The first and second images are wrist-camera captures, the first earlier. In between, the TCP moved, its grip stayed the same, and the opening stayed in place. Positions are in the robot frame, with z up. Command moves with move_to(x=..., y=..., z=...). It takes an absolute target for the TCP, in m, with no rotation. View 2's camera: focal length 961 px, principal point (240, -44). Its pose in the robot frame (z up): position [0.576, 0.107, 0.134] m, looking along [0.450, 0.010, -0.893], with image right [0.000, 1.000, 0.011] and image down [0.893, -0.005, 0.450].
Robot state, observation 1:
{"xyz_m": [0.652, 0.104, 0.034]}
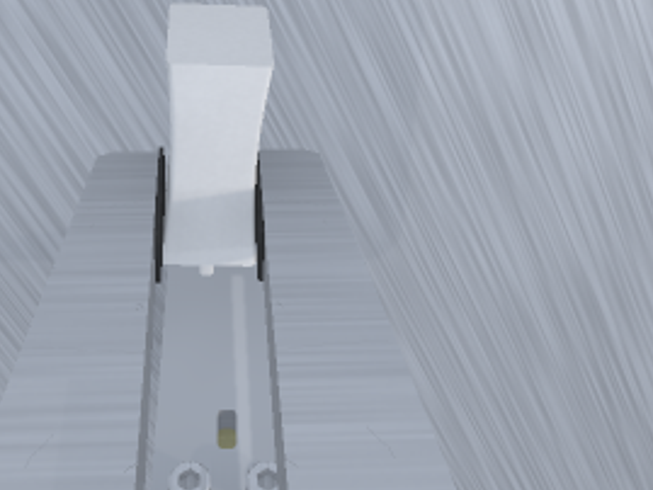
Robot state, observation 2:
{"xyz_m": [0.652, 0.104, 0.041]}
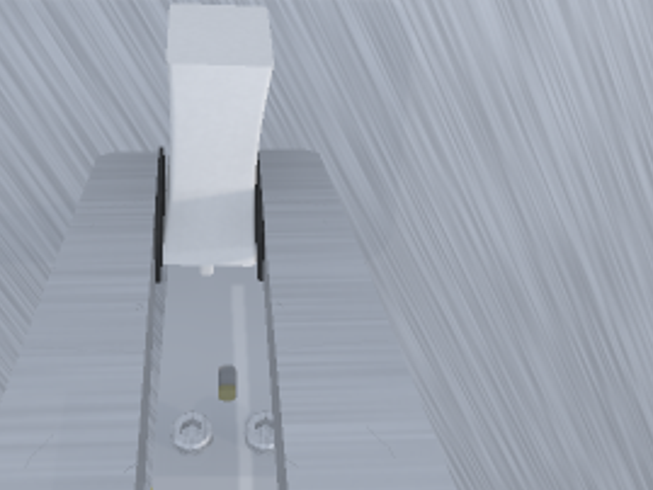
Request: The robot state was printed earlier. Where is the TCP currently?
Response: [0.652, 0.104, 0.041]
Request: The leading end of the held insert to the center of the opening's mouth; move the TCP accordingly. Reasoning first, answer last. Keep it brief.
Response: Now at [0.652, 0.104, 0.041]
Move by [0.025, 0.002, -0.002]
x: 0.652 + 0.025 = 0.677
y: 0.104 + 0.002 = 0.106
z: 0.041 - 0.002 = 0.039
Final answer: move_to(x=0.677, y=0.106, z=0.039)
